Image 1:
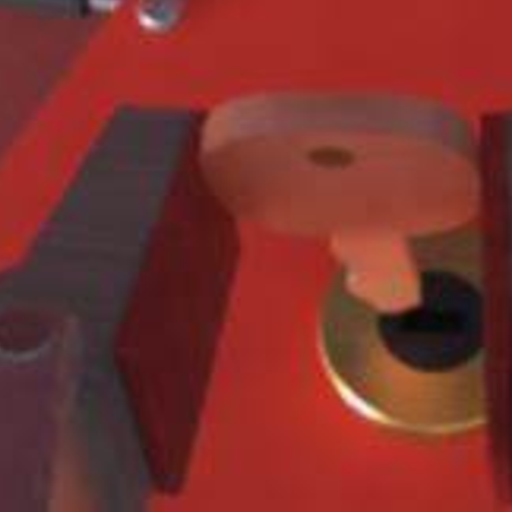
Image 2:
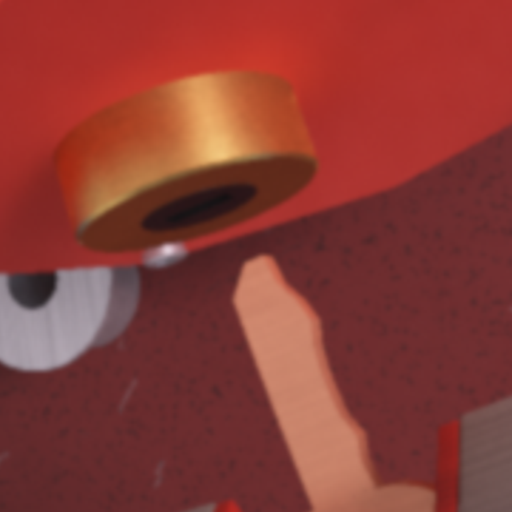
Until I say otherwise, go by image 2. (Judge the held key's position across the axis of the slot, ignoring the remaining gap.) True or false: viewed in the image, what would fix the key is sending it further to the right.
False

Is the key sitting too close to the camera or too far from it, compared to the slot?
Too close

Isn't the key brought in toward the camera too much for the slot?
Yes

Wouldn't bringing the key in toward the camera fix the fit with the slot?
No
